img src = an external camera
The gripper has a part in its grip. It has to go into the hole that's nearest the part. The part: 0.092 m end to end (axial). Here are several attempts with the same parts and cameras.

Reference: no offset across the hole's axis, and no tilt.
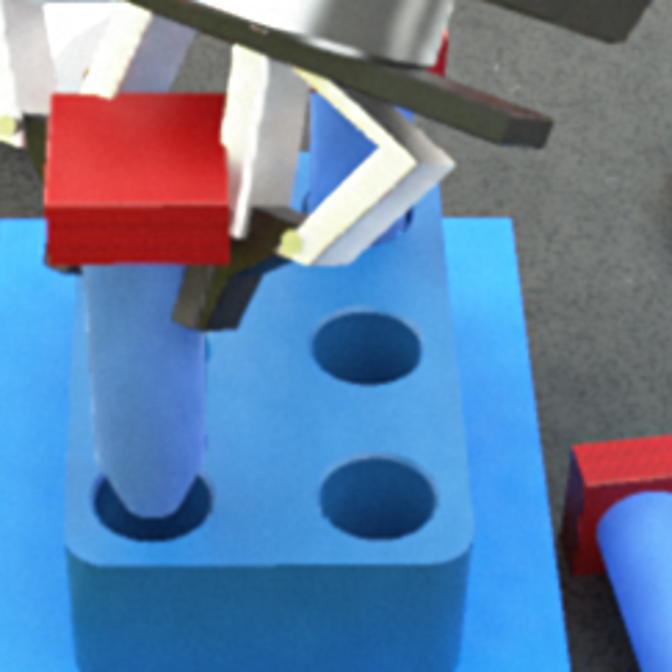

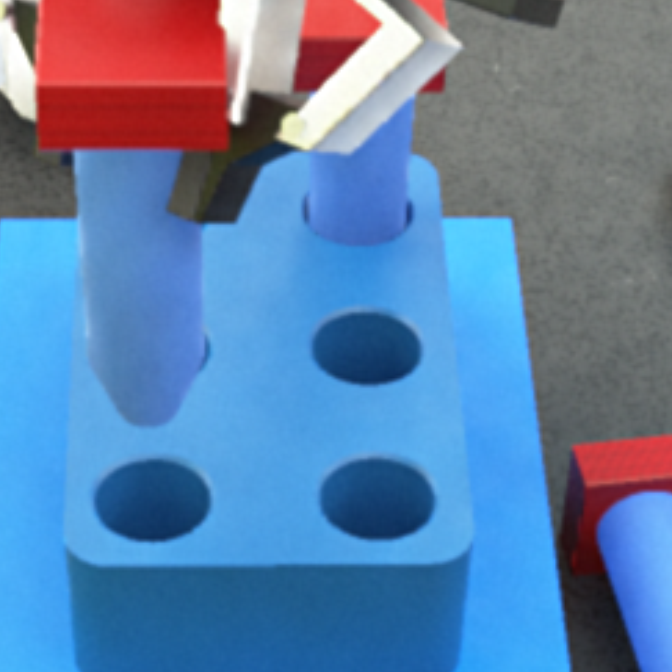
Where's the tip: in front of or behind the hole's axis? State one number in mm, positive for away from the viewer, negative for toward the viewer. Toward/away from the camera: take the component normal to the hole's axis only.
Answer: 2

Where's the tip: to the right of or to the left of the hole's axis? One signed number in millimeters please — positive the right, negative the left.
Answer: 0

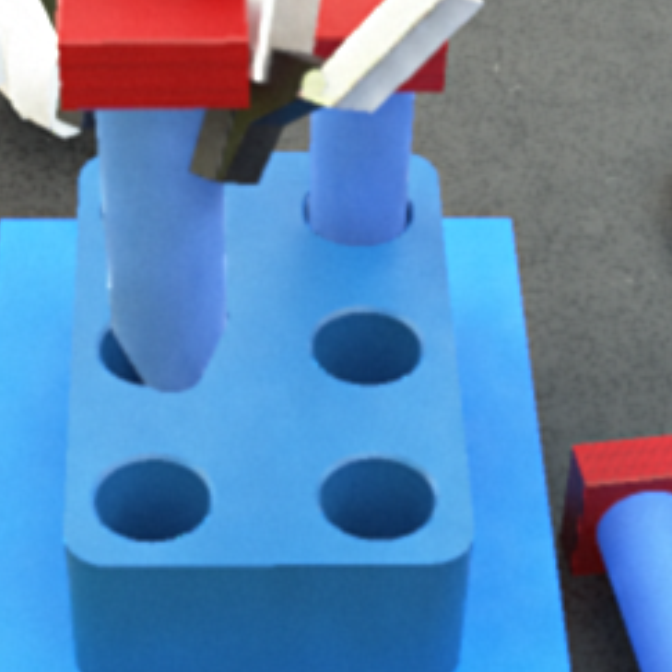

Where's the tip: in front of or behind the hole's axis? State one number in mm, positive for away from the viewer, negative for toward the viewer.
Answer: 8

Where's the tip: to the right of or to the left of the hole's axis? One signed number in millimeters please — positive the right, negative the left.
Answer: 5

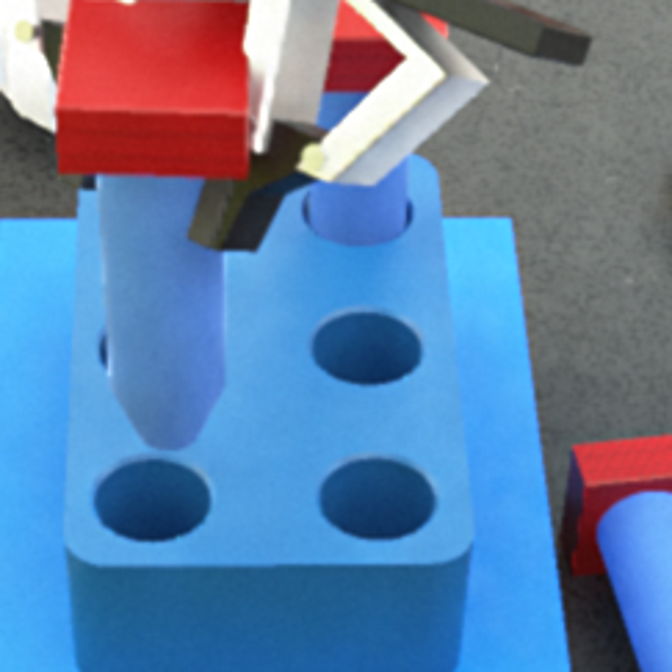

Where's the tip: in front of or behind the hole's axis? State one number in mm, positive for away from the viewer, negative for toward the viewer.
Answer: -3

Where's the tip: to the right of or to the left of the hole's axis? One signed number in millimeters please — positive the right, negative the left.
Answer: 4

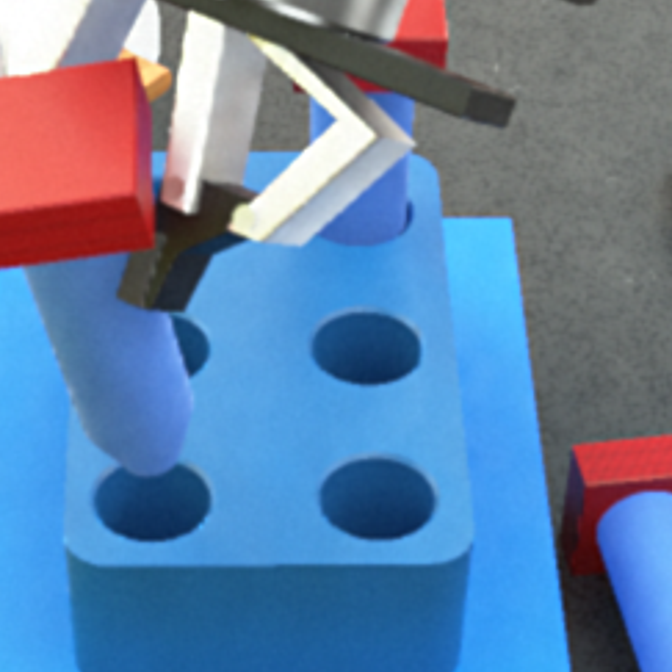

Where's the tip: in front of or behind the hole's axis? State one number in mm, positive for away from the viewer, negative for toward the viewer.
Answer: -3

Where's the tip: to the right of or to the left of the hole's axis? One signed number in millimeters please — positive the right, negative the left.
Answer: 0

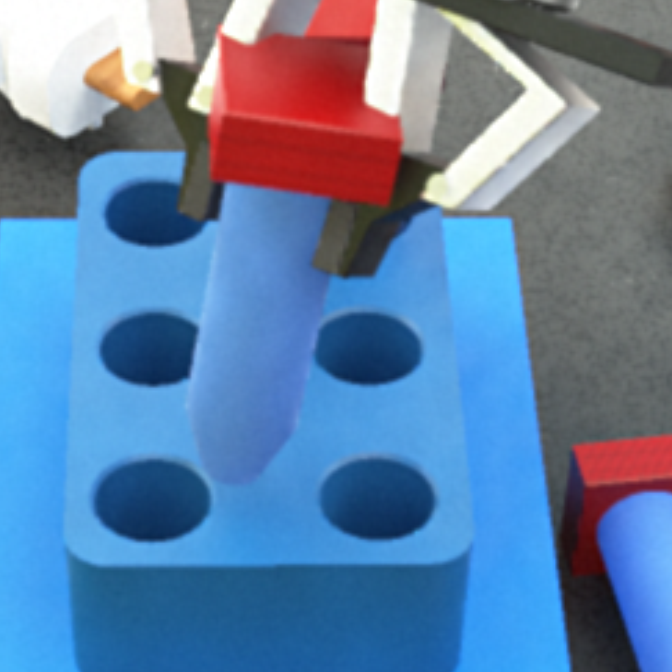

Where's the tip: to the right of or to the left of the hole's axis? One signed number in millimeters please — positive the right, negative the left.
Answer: 17

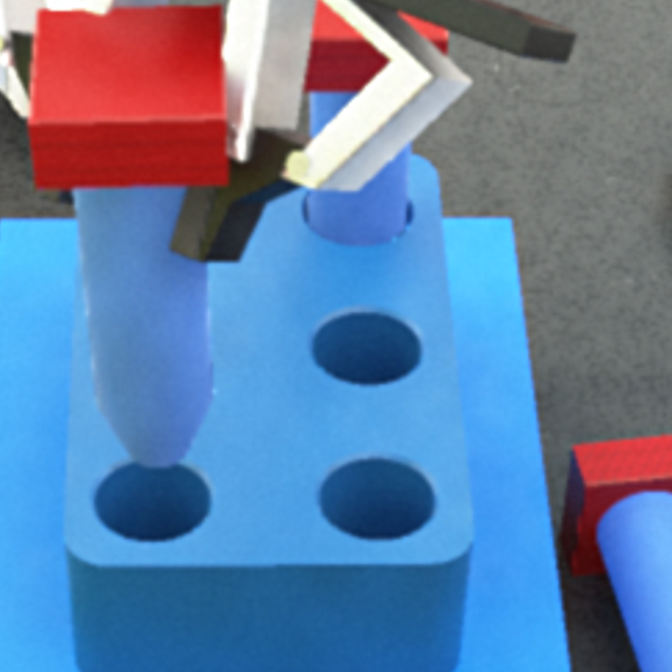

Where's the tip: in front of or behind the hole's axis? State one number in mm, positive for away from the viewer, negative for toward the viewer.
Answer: -12

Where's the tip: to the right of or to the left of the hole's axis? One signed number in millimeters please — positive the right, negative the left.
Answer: 2

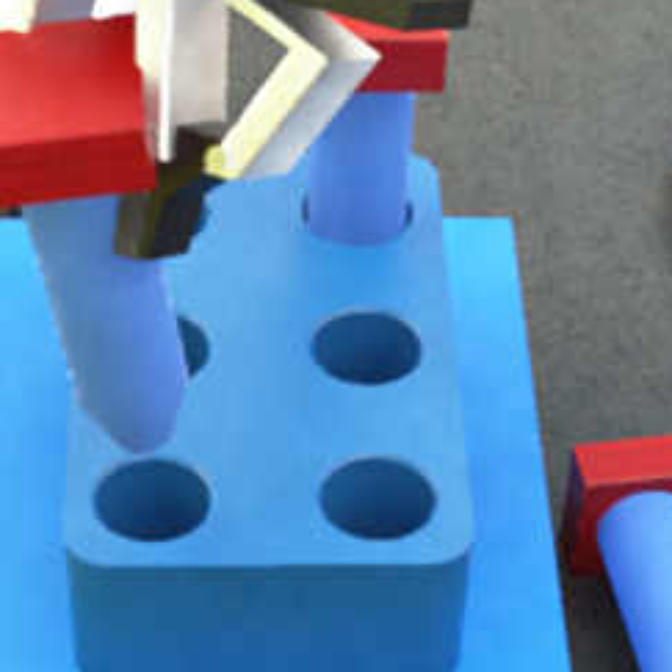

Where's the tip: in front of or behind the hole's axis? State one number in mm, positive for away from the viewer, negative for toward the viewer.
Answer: 4

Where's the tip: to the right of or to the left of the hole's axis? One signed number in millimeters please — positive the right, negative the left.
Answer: -1
